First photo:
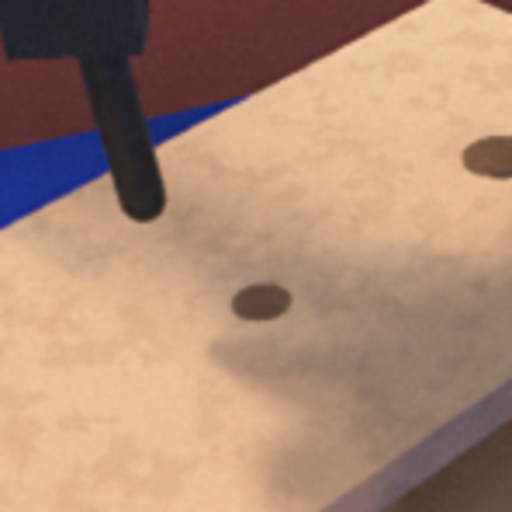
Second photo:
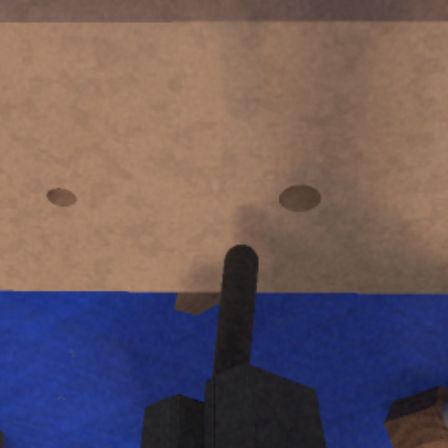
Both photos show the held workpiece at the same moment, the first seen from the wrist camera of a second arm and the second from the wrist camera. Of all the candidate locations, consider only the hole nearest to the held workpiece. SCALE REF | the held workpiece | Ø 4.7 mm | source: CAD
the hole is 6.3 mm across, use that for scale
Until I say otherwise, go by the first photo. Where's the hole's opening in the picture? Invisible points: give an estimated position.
(261, 302)
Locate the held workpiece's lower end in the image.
(148, 217)
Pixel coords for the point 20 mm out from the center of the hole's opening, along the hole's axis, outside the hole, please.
(241, 136)
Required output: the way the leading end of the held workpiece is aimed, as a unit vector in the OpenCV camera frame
[0.19, 0.80, 0.57]
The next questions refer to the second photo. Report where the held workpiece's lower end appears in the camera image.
(242, 248)
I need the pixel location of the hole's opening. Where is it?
(299, 198)
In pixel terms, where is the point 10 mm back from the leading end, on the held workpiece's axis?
(236, 309)
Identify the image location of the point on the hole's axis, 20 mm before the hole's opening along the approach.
(301, 318)
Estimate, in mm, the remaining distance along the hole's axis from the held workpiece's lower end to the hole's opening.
12.3 mm
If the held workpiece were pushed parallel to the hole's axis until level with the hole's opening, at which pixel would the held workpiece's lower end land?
(243, 173)
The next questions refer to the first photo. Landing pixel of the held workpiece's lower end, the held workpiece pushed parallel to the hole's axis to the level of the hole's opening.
(164, 316)
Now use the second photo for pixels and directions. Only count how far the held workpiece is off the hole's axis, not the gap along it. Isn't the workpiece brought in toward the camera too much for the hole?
Yes
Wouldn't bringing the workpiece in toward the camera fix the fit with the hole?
No
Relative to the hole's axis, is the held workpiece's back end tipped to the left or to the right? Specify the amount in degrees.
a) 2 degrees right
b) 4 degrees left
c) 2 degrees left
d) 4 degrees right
b
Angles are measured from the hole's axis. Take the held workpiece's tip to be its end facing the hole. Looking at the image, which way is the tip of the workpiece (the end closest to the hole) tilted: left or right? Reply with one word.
right
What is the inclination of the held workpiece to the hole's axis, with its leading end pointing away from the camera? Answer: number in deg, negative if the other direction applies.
5
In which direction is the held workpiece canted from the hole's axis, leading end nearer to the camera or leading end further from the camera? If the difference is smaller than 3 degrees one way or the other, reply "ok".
further
